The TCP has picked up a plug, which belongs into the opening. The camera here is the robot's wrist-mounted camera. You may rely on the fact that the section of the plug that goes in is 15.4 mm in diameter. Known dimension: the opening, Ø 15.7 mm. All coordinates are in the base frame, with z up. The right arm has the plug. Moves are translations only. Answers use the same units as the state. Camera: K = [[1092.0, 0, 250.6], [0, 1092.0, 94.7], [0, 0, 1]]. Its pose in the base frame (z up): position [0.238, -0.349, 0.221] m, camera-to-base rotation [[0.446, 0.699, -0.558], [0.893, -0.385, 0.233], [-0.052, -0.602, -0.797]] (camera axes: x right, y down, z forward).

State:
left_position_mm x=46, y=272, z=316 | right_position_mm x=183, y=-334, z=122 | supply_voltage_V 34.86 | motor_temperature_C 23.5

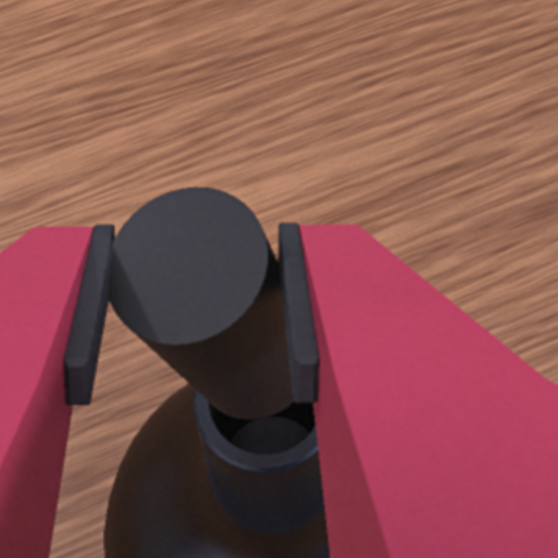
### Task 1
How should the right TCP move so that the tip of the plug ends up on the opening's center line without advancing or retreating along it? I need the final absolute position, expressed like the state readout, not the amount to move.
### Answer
x=180, y=-332, z=122

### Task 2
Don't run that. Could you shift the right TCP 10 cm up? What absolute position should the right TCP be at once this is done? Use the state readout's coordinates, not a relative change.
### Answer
x=183, y=-334, z=222

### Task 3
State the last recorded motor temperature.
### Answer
23.5 C
